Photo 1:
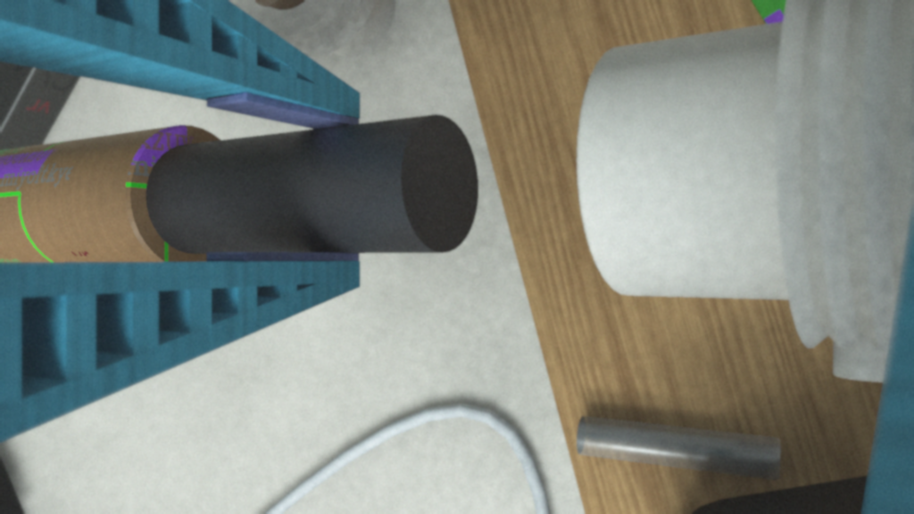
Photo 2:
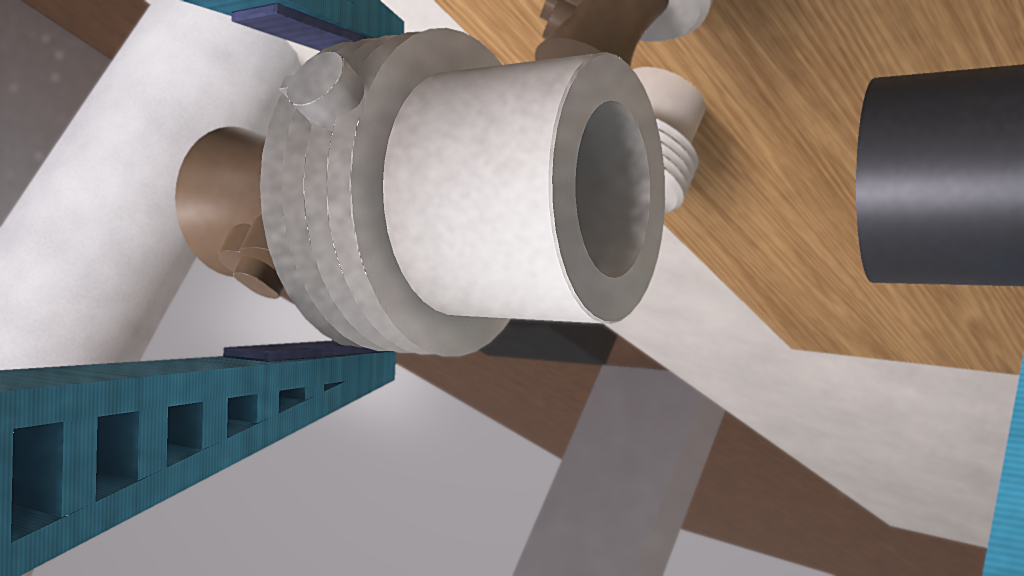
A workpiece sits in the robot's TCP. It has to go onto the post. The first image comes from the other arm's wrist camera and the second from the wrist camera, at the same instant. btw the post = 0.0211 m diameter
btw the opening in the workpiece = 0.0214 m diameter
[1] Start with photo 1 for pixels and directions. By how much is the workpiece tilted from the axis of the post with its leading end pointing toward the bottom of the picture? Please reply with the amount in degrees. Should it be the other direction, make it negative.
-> 0
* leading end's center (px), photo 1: x=626, y=172
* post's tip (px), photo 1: x=442, y=184
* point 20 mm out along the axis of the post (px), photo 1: x=561, y=176
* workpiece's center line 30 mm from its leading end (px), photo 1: x=882, y=157
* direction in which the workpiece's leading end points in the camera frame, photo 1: [-0.84, 0.00, 0.54]
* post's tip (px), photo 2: x=875, y=181
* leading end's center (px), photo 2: x=615, y=190
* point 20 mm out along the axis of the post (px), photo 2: x=691, y=187
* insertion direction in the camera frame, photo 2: [0.86, 0.03, -0.52]
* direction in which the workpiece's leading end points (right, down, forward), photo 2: [0.86, 0.03, -0.52]
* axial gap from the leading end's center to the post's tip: 29.6 mm
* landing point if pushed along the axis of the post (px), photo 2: x=875, y=181
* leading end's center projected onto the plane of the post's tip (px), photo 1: x=442, y=184

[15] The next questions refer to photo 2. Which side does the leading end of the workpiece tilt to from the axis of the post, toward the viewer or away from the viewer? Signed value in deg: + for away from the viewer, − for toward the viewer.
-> 0
